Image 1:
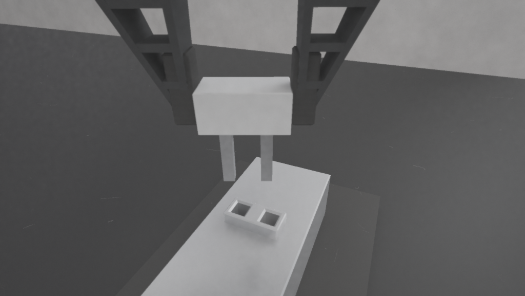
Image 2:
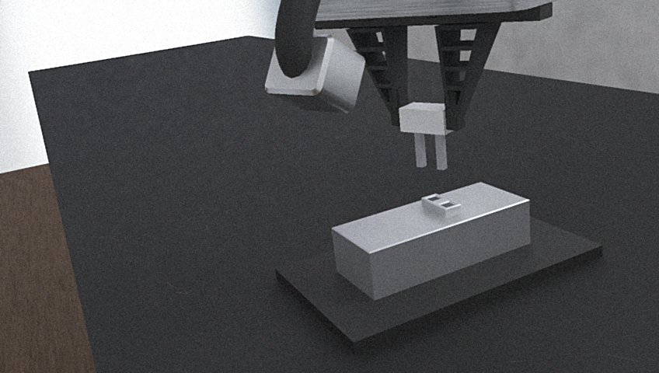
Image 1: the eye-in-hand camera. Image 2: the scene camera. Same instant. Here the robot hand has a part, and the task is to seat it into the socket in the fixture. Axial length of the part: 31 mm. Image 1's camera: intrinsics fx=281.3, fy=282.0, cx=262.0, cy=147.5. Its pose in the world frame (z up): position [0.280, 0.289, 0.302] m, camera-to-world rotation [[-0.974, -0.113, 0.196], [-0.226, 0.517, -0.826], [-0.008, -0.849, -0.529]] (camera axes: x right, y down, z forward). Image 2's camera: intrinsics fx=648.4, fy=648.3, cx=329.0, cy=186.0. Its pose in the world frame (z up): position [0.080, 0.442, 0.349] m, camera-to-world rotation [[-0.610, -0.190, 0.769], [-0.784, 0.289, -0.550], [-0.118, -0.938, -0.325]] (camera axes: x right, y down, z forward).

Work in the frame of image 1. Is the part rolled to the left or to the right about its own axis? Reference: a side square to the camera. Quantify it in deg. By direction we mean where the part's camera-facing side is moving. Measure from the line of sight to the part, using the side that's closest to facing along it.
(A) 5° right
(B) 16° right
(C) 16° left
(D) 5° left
D
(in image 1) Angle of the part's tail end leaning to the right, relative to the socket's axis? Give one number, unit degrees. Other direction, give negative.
0
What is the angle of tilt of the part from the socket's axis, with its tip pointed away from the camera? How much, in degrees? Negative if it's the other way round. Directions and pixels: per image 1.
0
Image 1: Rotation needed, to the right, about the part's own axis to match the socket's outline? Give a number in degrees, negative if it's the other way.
-23
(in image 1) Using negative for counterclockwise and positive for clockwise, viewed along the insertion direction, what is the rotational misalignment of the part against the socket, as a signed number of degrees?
-23°
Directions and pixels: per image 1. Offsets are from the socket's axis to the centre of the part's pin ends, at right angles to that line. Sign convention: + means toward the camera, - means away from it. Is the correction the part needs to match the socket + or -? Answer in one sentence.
The correction is -.
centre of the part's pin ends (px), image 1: (248, 177)
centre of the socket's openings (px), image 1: (254, 212)
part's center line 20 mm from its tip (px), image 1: (245, 122)
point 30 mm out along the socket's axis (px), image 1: (252, 143)
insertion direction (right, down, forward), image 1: [0.01, 0.85, 0.53]
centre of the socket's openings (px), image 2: (440, 200)
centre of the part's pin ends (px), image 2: (431, 167)
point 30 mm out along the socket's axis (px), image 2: (436, 144)
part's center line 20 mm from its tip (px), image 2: (429, 128)
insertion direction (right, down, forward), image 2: [0.12, 0.94, 0.33]
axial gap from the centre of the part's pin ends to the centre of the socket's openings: 19.1 mm
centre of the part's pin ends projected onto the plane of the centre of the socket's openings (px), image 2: (434, 202)
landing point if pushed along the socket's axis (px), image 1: (250, 219)
